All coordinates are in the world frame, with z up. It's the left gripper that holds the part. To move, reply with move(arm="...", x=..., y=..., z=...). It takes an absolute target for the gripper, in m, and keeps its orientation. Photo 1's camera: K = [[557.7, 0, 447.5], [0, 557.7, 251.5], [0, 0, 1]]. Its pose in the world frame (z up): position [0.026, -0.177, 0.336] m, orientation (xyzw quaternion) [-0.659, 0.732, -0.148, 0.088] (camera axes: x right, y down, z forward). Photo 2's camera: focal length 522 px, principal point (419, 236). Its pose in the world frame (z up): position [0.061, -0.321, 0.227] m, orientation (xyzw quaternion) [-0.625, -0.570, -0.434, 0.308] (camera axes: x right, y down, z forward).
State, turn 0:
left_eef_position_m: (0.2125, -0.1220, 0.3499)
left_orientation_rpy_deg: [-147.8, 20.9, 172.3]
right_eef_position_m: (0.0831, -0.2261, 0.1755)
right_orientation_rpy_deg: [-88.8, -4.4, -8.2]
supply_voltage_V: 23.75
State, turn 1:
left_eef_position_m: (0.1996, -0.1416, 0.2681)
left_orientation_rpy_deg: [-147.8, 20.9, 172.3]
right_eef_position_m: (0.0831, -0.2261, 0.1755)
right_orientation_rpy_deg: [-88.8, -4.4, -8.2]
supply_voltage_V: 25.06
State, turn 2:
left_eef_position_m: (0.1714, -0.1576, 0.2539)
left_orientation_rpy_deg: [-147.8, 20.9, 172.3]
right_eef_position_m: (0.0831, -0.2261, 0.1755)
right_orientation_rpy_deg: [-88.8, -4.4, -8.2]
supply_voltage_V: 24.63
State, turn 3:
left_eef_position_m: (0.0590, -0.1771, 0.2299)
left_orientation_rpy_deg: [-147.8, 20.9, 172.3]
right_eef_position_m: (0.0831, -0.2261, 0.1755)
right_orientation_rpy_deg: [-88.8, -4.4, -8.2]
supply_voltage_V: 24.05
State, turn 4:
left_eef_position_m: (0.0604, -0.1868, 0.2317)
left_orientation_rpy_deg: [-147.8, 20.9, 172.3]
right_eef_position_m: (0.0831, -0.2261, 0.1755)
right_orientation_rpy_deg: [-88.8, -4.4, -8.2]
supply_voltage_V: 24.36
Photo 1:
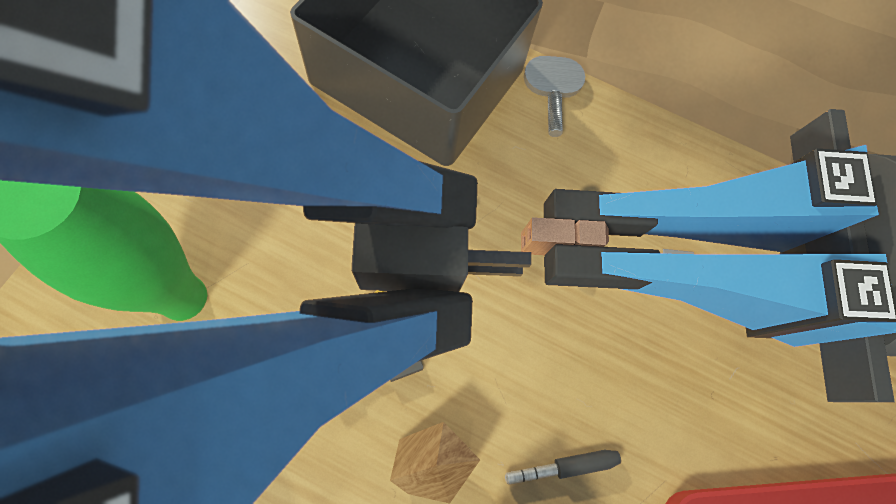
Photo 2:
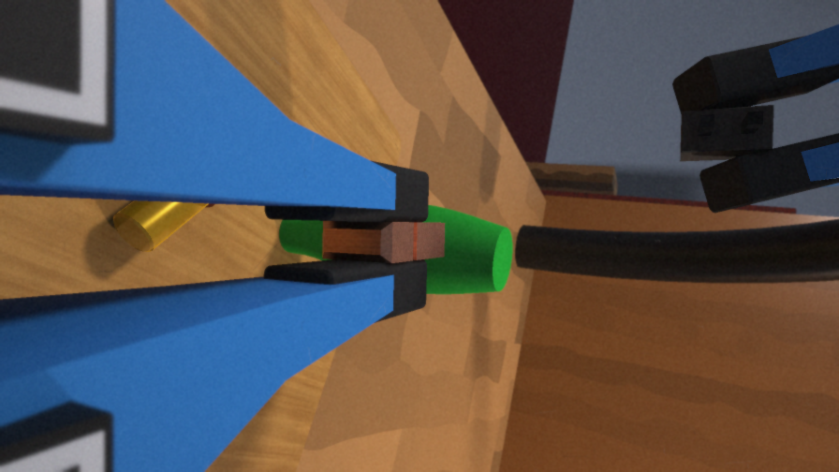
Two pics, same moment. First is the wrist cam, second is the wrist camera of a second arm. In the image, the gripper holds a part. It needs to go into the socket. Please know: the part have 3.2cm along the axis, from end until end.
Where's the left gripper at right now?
(0.0604, -0.1868, 0.2317)

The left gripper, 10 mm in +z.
move(arm="left", x=0.0604, y=-0.1868, z=0.2417)

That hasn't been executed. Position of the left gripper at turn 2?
(0.1714, -0.1576, 0.2539)

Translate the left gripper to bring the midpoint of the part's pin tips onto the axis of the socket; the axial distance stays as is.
move(arm="left", x=0.0896, y=-0.1897, z=0.1728)
